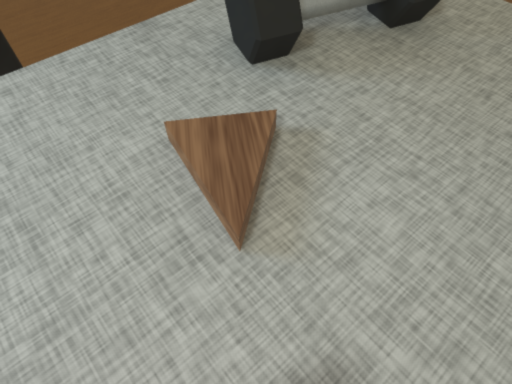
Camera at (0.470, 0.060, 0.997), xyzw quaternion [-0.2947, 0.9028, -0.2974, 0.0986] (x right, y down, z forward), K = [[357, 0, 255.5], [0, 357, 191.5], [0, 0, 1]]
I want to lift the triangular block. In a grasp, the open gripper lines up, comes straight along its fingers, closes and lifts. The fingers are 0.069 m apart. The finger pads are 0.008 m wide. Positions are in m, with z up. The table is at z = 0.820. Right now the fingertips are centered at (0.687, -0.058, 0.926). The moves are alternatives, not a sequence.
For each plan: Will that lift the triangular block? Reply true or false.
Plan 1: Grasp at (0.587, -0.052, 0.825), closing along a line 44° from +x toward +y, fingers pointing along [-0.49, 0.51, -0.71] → false
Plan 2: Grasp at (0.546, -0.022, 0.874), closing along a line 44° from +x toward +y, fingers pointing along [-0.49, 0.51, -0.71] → false
